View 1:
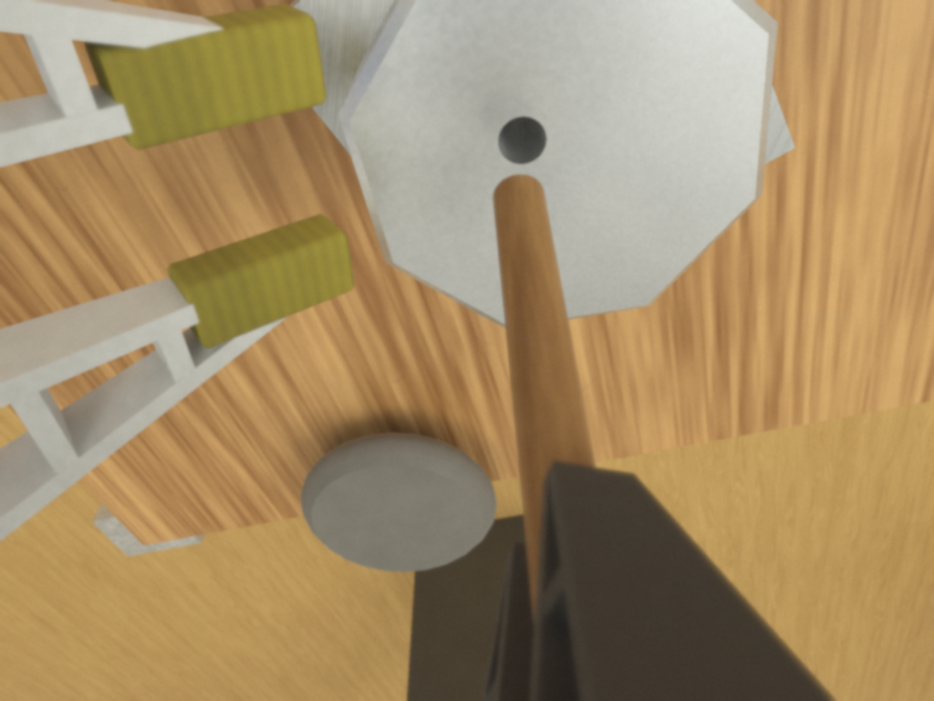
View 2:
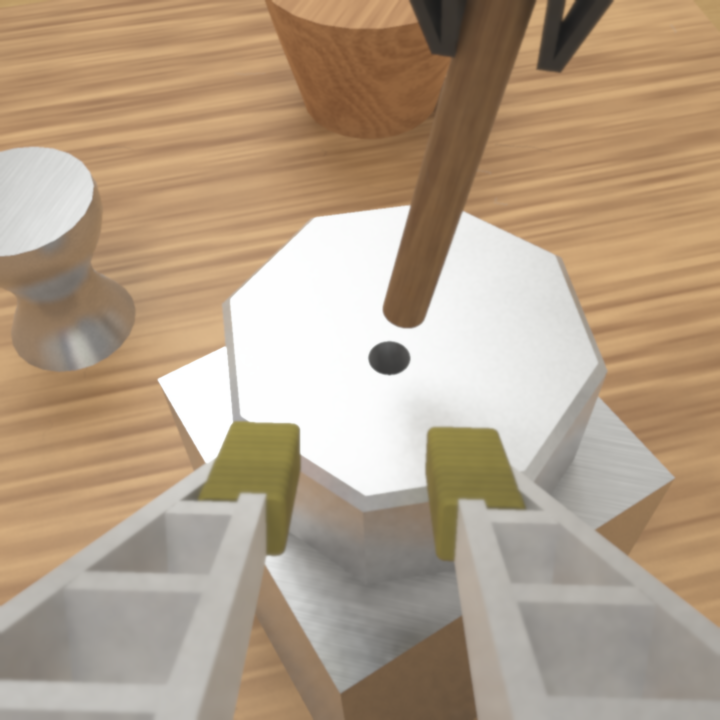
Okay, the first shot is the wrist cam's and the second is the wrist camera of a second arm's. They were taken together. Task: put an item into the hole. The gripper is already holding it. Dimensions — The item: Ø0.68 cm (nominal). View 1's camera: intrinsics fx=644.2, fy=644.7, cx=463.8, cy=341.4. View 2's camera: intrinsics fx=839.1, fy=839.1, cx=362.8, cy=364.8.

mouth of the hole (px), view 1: (522, 140)
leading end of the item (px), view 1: (518, 196)
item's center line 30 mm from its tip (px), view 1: (543, 372)
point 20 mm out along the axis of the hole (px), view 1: (534, 201)
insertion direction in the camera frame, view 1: [0.00, -0.61, 0.79]
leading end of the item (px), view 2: (404, 311)
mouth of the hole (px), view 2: (389, 357)
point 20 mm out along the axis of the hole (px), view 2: (390, 277)
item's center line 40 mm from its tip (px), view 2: (474, 85)
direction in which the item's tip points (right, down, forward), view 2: [-0.16, 0.59, 0.79]
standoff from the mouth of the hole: 14.1 mm
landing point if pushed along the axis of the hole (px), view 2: (402, 365)
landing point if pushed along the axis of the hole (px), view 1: (511, 155)
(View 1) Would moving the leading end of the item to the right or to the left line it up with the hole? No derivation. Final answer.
right
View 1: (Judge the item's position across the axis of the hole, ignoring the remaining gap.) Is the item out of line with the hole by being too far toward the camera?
No
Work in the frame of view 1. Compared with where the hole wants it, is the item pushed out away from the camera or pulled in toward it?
Pushed out
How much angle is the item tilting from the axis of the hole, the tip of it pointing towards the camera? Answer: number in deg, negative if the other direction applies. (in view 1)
10
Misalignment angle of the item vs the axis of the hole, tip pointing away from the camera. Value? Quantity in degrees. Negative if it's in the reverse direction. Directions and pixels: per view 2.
-1
